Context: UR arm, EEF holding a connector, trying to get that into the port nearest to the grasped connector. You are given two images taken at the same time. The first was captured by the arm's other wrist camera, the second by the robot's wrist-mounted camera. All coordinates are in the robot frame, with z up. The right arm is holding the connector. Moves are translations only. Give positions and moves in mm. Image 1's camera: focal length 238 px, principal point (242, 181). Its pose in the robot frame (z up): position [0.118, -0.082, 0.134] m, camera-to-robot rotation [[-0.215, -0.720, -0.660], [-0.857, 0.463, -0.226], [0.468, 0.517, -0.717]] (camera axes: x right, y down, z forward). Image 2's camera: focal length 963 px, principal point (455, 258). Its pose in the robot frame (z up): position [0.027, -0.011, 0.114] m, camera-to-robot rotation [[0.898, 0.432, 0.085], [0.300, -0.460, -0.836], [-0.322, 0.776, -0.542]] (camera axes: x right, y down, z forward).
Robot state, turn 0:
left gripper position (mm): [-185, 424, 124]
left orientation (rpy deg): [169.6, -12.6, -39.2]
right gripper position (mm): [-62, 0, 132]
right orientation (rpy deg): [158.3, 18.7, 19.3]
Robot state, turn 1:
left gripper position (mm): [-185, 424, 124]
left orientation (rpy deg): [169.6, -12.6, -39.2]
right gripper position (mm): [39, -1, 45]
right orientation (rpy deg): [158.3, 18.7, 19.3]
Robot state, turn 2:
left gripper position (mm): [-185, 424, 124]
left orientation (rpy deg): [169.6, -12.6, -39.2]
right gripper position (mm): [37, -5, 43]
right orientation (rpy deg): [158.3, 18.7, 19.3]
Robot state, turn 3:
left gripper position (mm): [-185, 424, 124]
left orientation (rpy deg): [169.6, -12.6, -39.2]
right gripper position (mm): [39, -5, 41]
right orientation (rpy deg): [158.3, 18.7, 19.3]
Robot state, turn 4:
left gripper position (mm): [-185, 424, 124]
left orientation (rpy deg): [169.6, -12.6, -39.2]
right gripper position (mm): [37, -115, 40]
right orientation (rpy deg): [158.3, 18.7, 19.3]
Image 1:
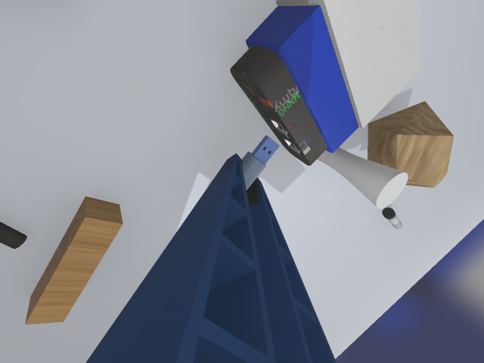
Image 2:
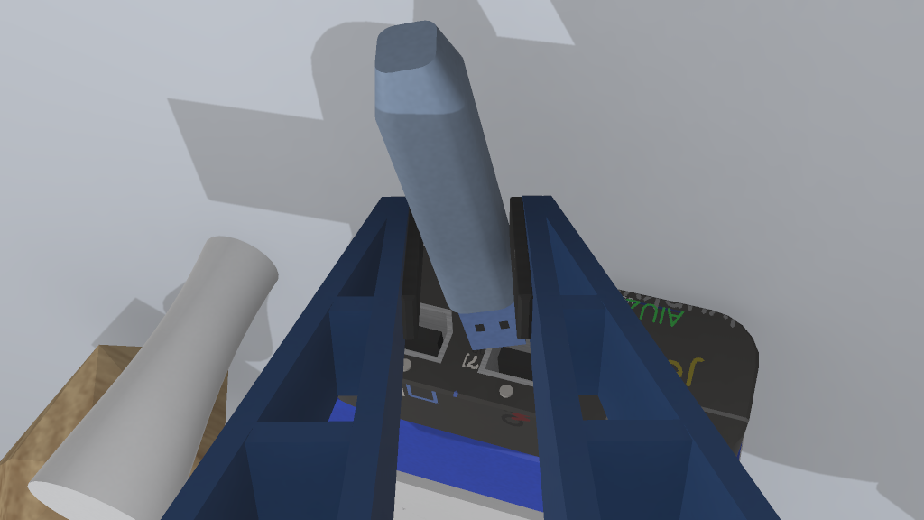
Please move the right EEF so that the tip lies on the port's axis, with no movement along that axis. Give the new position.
[40, -114, 40]
